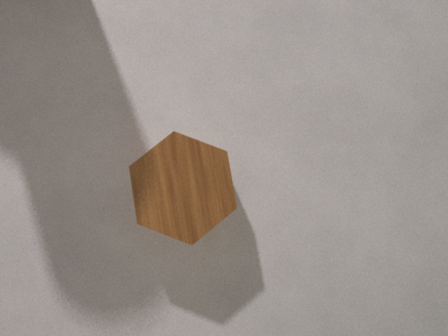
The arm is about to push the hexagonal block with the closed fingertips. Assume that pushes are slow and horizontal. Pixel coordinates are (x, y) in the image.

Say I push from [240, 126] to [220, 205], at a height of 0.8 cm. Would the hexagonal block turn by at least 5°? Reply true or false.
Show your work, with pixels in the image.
In the image, it goes mostly down.
The center of mass is at [182, 188].
The push's line passes right of the center of mass.
Pushing down, right of the center of mass, turns it clockwise.
Answer: true
